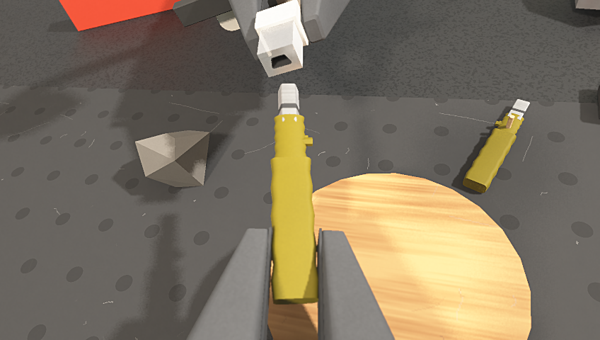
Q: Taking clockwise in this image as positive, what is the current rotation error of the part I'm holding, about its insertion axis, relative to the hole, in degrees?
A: +21.0°
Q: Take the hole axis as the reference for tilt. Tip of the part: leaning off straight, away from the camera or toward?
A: Toward
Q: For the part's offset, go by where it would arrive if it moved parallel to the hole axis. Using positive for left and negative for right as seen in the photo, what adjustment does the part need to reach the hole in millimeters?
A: +3.1 mm
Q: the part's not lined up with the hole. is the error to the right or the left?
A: to the right
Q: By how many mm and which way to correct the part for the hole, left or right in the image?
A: 3.1 mm left
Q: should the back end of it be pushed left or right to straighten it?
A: left
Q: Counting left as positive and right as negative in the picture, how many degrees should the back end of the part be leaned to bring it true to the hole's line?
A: 3.6°
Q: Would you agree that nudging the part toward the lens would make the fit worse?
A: No
